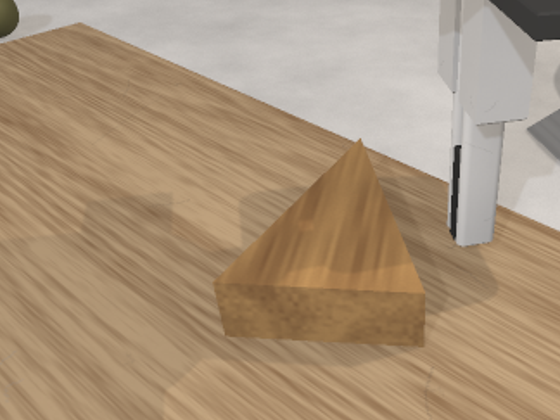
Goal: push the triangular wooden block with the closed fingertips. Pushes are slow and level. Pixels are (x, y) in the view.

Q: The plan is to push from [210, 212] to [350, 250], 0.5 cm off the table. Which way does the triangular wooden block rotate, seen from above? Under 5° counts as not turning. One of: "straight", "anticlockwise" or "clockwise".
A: clockwise
